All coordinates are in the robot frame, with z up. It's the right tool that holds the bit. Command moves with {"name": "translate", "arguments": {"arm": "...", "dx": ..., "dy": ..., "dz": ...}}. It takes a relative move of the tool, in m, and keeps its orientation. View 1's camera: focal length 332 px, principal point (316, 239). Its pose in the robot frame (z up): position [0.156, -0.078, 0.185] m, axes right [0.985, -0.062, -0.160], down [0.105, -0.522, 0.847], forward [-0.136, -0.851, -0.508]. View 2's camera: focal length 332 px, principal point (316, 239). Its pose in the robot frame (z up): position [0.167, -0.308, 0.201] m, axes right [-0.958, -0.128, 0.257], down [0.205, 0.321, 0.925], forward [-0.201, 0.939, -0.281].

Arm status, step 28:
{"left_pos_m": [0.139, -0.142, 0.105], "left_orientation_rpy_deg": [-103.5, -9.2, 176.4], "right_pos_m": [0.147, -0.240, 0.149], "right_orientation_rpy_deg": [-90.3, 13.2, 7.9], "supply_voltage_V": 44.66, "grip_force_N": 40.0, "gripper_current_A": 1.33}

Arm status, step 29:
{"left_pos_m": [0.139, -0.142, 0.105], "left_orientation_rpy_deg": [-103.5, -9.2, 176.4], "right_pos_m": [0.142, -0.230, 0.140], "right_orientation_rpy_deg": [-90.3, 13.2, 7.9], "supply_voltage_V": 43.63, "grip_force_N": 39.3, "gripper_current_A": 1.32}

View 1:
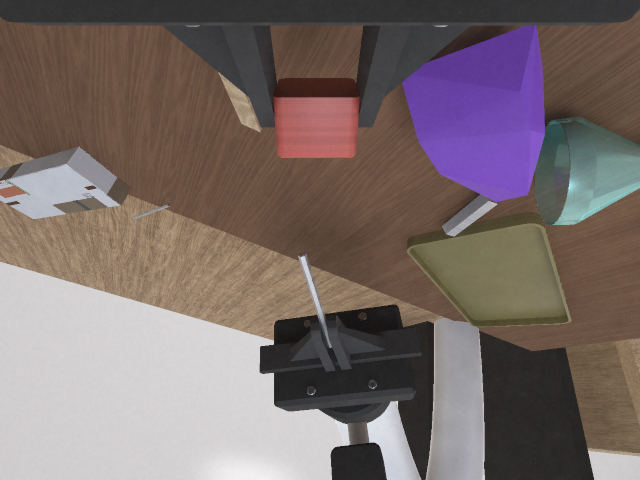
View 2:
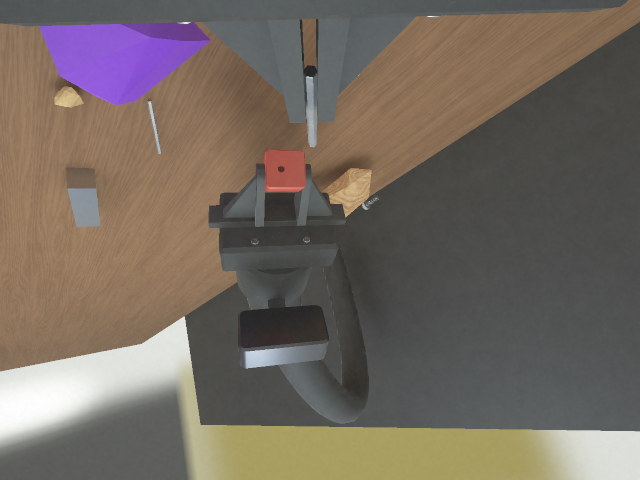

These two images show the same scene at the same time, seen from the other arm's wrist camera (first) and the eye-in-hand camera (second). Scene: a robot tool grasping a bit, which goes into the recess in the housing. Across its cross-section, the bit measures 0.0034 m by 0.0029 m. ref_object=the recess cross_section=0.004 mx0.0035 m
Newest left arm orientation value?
[-103.5, -9.2, 176.4]

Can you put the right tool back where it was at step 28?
{"name": "translate", "arguments": {"arm": "right", "dx": 0.005, "dy": -0.010, "dz": 0.009}}
